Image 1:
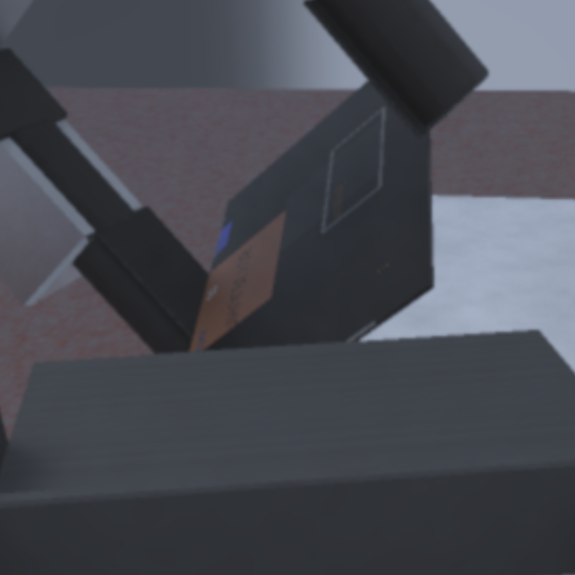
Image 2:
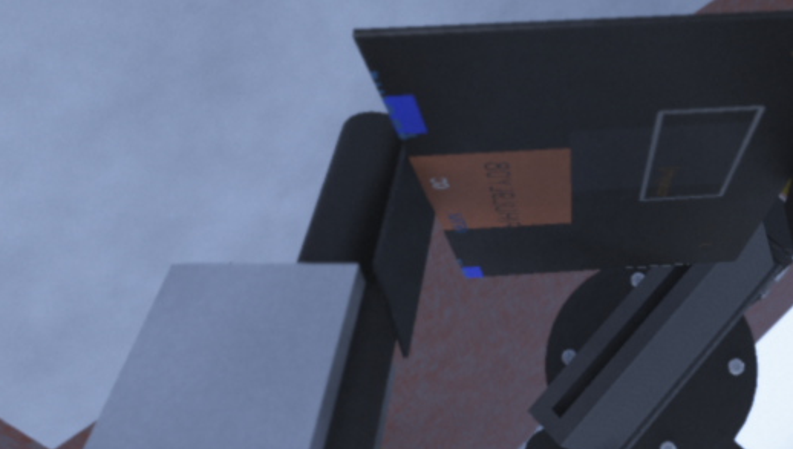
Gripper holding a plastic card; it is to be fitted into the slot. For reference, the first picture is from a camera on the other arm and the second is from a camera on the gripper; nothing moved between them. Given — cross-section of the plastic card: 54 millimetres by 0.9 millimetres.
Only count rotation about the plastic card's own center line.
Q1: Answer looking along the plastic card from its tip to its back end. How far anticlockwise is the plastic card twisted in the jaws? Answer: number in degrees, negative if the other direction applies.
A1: -4
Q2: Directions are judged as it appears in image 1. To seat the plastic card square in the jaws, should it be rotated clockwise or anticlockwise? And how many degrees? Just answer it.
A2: 4 degrees anticlockwise
